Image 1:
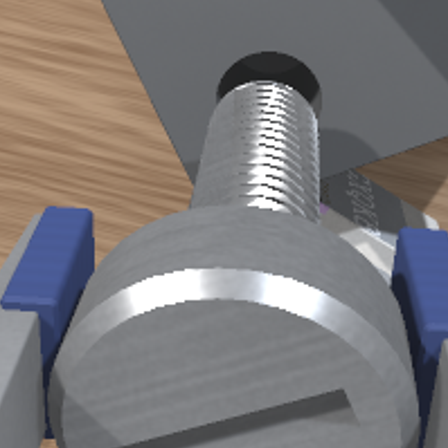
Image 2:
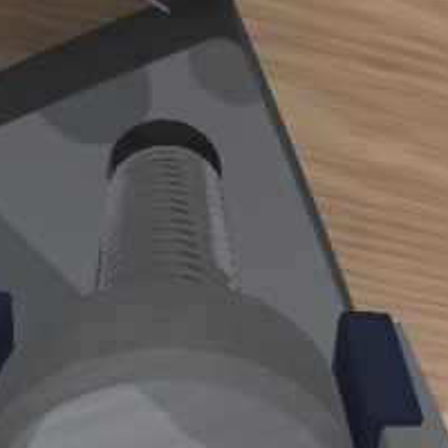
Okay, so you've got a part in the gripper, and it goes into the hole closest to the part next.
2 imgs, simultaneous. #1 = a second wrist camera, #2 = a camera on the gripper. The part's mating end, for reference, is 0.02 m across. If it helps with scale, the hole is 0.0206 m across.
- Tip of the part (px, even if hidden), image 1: (264, 129)
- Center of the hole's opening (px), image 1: (268, 101)
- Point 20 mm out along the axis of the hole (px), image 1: (266, 144)
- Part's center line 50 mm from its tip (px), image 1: (246, 283)
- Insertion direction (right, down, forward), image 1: [0.08, -0.42, 0.90]
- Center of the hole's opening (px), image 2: (164, 173)
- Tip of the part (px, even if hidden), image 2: (166, 198)
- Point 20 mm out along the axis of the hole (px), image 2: (160, 220)
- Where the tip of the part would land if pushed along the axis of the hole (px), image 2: (167, 171)
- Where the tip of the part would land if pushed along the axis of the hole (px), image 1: (265, 104)

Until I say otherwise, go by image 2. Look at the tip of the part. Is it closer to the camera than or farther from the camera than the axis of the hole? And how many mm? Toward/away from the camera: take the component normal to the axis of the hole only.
Closer, 0.6 mm

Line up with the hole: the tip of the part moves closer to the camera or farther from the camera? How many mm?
Farther, 0.6 mm

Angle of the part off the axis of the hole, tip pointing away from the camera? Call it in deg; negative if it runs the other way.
0

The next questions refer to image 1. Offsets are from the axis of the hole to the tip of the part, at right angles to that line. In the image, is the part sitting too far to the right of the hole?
No
